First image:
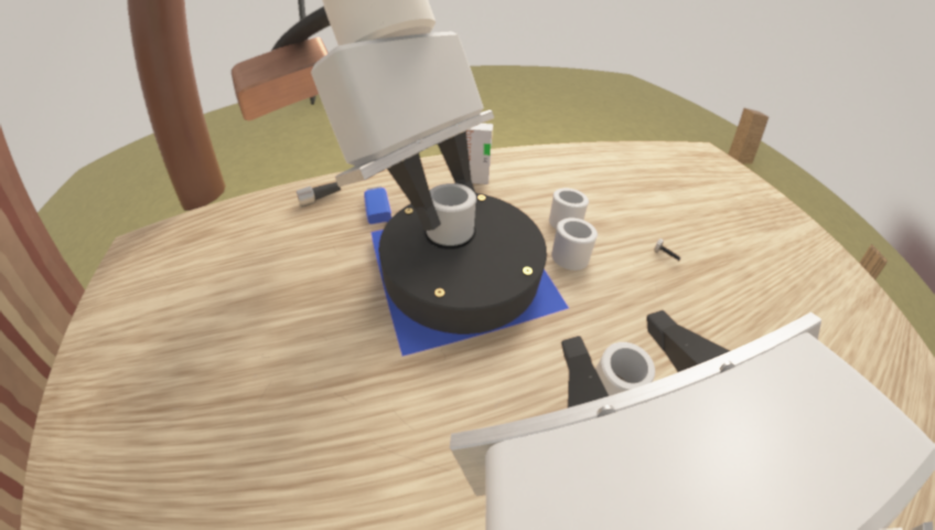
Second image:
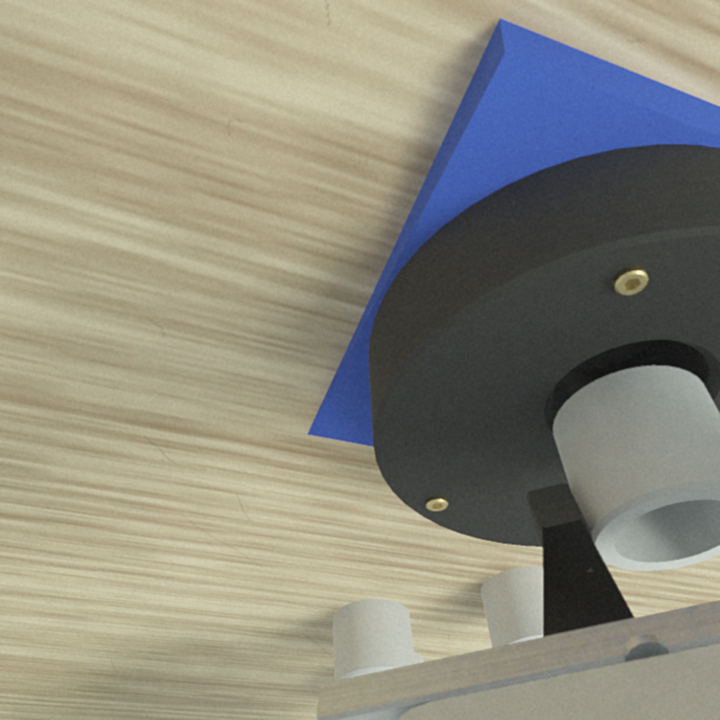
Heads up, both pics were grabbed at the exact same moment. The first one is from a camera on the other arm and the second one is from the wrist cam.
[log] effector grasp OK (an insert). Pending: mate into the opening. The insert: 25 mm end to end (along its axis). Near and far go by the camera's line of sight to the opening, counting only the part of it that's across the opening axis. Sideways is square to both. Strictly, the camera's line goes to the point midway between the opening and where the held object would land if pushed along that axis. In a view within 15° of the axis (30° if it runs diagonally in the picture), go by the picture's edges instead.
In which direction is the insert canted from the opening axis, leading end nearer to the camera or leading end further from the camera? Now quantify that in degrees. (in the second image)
1° further
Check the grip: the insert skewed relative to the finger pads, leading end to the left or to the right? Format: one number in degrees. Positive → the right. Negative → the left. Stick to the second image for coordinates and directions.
3
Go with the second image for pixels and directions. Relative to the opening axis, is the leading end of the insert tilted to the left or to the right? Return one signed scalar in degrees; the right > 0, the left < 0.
-2
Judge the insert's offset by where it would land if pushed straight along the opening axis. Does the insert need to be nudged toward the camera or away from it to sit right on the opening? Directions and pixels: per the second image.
Toward it
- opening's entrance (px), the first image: [449, 230]
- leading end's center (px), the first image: [450, 229]
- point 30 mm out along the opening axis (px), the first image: [450, 191]
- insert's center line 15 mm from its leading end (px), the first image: [450, 209]
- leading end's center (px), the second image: [628, 416]
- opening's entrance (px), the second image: [631, 399]
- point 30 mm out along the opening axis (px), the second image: [687, 540]
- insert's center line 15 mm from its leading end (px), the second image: [656, 482]
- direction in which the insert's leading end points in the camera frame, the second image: [-0.05, -0.72, 0.69]
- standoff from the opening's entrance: 0.3 cm
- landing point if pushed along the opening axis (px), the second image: [624, 405]
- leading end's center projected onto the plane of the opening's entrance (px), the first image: [449, 233]
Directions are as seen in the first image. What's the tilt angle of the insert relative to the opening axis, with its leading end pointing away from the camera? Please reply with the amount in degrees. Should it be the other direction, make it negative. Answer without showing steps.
-2
